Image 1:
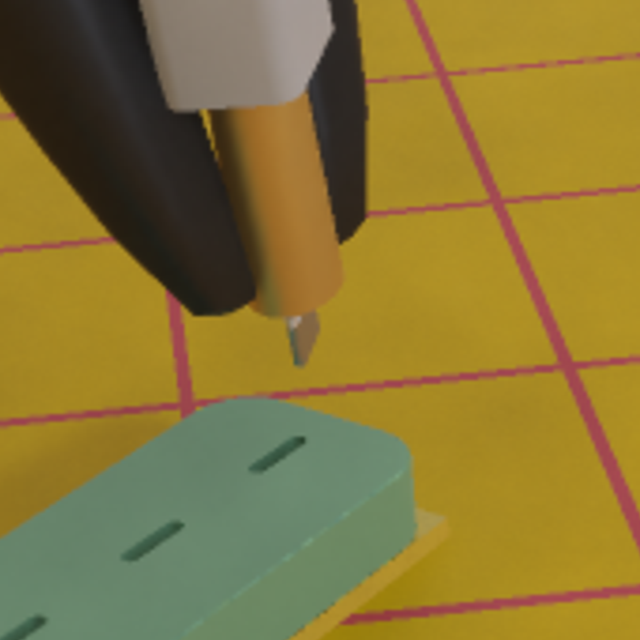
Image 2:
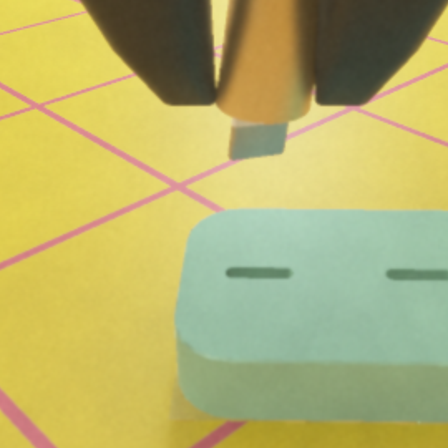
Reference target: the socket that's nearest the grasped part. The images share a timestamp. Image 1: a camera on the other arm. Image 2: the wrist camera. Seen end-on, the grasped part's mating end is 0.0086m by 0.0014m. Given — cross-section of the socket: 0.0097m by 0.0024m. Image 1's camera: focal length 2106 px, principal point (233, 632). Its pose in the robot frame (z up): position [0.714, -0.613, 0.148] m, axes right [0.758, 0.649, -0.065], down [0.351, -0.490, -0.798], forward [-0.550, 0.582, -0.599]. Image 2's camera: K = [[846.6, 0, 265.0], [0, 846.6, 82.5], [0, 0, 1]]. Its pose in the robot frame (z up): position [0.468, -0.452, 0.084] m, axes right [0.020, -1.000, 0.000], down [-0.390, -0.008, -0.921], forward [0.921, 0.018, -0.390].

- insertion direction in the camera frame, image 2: [0.00, 0.89, 0.45]
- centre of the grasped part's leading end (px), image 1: (307, 347)
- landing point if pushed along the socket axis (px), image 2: (256, 245)
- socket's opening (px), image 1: (278, 454)
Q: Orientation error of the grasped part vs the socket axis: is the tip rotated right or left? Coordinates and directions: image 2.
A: left
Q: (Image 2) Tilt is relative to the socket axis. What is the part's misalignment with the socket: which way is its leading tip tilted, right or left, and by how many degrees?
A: Left, 7 degrees
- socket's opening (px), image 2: (259, 272)
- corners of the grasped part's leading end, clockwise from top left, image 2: (227, 156), (279, 149), (283, 154), (231, 161)
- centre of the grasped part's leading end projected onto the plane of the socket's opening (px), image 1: (320, 465)
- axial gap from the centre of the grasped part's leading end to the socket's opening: 15.8 mm
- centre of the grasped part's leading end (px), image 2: (256, 155)
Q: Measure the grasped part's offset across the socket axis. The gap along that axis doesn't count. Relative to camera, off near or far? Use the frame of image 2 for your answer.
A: Far
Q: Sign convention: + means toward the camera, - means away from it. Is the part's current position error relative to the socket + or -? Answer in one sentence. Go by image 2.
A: The error is -.
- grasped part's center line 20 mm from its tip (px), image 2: (274, 25)
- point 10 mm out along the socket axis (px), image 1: (269, 381)
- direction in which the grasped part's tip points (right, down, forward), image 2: [-0.12, 0.89, 0.45]
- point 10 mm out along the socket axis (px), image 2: (259, 215)
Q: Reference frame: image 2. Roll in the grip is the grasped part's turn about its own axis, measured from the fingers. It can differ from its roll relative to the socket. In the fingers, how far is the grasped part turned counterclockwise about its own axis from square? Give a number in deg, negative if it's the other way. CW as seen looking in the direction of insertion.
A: +24
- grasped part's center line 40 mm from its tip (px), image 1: (241, 25)
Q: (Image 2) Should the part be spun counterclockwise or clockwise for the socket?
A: Clockwise
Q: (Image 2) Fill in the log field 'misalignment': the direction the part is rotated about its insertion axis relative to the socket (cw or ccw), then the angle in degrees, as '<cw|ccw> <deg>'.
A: ccw 25
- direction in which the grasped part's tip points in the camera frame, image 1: [0.20, 0.75, 0.63]
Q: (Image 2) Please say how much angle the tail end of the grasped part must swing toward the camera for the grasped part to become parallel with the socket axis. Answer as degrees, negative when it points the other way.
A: 0
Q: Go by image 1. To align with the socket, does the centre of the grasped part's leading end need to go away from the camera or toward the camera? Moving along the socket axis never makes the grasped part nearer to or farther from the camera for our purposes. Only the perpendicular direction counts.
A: away
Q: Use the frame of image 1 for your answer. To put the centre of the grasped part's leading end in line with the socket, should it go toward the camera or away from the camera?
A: away
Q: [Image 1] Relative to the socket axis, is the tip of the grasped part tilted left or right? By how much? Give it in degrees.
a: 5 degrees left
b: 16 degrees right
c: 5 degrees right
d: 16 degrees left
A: c
